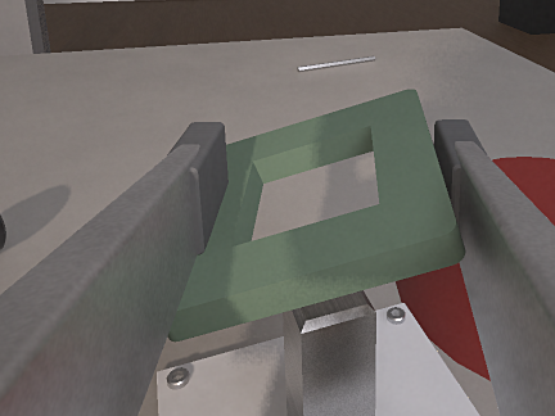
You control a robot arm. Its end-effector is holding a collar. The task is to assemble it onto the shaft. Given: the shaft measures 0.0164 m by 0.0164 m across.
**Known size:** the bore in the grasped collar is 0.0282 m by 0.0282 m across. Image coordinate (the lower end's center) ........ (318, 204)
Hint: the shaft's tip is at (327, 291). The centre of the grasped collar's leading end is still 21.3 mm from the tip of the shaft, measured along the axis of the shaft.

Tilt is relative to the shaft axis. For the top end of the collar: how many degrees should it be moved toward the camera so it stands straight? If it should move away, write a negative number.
-5.9°

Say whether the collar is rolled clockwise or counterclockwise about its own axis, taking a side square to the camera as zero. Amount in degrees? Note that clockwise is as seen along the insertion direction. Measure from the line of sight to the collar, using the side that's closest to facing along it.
Clockwise, 15.7°

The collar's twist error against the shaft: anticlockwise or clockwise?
The twist error is clockwise.

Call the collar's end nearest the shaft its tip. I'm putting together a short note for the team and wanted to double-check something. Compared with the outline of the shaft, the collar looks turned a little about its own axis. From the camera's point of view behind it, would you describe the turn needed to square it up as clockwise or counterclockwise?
Counterclockwise

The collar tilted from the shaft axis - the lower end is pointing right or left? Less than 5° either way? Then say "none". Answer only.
Right

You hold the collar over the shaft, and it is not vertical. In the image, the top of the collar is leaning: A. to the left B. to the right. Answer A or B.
A

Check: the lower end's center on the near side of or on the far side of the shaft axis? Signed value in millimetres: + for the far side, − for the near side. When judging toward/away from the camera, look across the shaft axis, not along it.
-0.3

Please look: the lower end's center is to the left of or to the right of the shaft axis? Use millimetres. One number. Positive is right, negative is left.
-1.4

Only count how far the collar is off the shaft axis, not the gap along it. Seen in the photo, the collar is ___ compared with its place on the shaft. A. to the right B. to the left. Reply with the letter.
B
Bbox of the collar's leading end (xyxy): [165, 109, 469, 346]
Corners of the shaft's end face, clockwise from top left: (289, 280), (345, 266), (367, 303), (305, 320)
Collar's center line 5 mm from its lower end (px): (310, 185)
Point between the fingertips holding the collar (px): (330, 157)
